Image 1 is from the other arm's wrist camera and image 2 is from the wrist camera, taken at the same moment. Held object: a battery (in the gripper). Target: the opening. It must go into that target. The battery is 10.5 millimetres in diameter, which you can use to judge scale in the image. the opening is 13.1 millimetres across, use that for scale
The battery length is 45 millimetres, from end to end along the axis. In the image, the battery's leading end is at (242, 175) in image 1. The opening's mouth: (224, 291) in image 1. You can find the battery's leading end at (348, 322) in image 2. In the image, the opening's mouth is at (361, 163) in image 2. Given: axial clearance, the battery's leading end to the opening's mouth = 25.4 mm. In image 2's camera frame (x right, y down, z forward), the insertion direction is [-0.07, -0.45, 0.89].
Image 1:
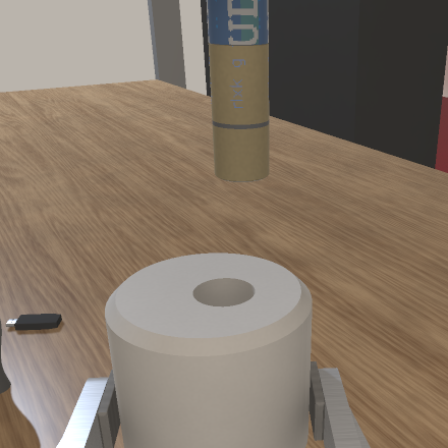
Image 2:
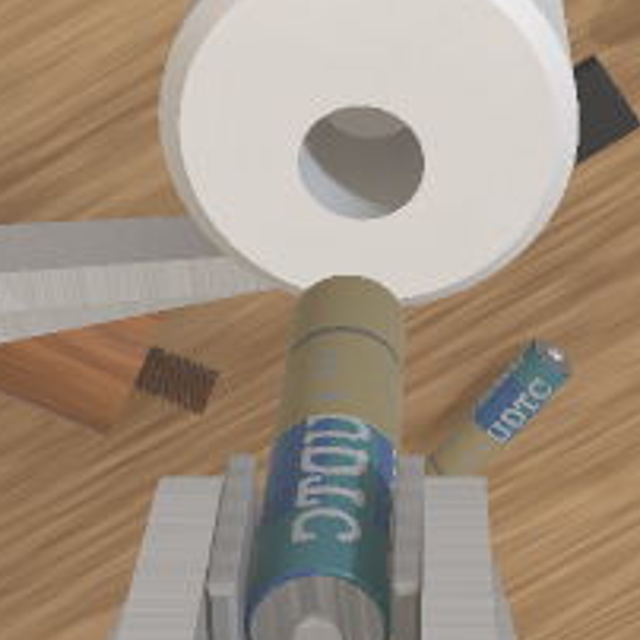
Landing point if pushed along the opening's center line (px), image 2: (360, 202)
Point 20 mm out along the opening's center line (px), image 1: (220, 201)
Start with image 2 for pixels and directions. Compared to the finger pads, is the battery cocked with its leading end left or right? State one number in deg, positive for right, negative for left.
0.3
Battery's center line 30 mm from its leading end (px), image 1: (237, 3)
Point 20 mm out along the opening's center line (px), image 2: (352, 252)
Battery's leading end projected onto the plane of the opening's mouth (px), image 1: (245, 292)
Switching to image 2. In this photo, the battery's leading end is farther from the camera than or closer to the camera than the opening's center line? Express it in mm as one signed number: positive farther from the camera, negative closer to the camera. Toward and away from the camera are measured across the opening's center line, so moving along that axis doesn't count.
4.5
